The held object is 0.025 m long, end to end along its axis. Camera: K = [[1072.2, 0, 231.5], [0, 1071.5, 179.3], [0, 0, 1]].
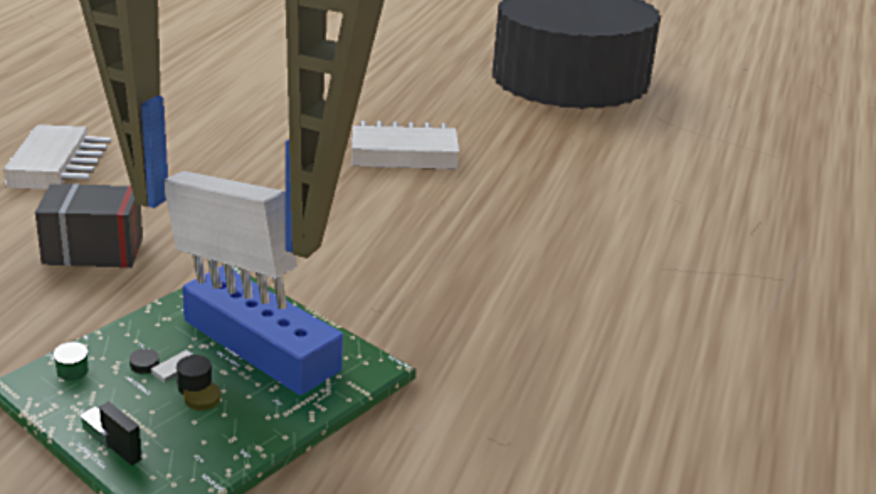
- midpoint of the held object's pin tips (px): [240, 294]
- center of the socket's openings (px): [259, 308]
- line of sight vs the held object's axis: 65.4°
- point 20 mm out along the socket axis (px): [258, 228]
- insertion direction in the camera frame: [0.02, 0.89, 0.46]
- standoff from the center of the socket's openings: 6 mm
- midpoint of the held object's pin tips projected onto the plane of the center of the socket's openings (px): [241, 318]
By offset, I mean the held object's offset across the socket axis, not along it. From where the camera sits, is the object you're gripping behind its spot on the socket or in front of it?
In front
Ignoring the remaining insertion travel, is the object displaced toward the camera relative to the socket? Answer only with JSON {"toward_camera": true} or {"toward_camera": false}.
{"toward_camera": true}
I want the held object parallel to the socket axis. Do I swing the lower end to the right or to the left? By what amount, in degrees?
8.0° left
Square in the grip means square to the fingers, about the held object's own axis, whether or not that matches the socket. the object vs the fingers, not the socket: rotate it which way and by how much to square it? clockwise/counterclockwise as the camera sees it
counterclockwise, 12.5°
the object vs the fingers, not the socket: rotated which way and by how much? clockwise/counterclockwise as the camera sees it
clockwise, 12.5°
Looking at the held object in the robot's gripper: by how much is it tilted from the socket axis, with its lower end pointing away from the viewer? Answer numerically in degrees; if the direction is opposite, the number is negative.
-8.4
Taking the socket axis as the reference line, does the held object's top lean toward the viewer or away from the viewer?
away
